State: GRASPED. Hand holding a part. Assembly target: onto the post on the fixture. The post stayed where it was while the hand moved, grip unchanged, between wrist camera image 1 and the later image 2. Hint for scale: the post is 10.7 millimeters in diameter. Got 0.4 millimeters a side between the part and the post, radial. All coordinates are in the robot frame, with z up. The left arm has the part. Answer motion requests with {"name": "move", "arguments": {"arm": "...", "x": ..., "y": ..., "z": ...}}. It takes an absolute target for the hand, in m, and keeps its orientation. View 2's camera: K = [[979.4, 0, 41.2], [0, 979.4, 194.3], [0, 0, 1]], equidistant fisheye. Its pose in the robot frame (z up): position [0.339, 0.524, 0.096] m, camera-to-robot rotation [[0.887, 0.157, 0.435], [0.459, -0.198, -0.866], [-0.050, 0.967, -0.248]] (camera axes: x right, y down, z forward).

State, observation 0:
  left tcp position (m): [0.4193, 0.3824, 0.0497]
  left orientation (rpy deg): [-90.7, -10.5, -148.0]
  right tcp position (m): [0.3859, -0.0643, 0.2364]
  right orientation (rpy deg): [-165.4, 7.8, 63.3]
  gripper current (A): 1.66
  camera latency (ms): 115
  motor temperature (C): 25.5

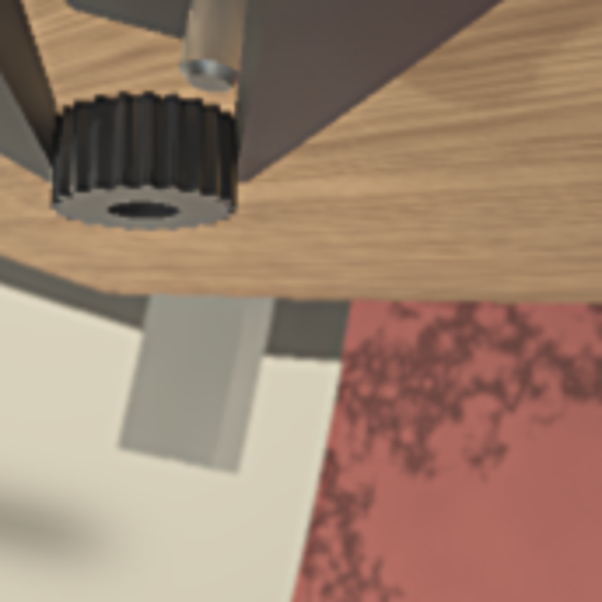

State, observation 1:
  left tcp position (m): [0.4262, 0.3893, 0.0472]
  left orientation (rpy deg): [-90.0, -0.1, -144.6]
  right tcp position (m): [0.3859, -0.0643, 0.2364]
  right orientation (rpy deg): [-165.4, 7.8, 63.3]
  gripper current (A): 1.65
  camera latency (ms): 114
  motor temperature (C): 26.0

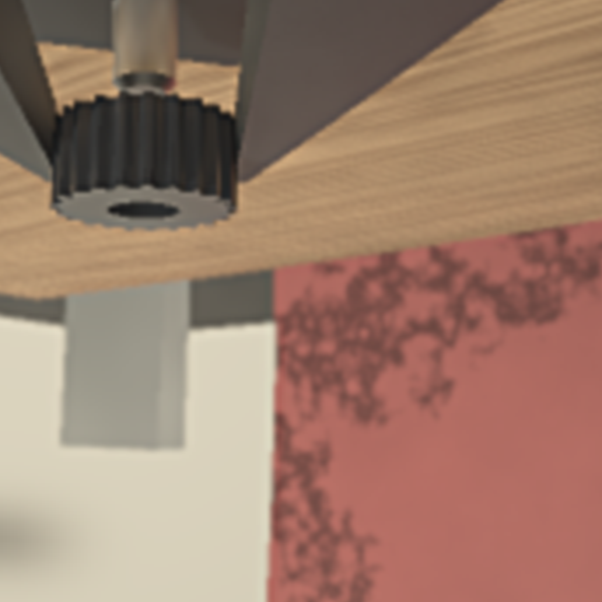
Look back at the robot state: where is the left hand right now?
[0.4262, 0.3893, 0.0472]

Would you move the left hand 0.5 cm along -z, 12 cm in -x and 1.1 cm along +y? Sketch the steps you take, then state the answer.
Now at [0.4262, 0.3893, 0.0472]
Move by [-0.1200, 0.0110, -0.0050]
x: 0.4262 - 0.1200 = 0.3062
y: 0.3893 + 0.0110 = 0.4003
z: 0.0472 - 0.0050 = 0.0422
Answer: {"name": "move", "arguments": {"arm": "left", "x": 0.3062, "y": 0.4003, "z": 0.0422}}
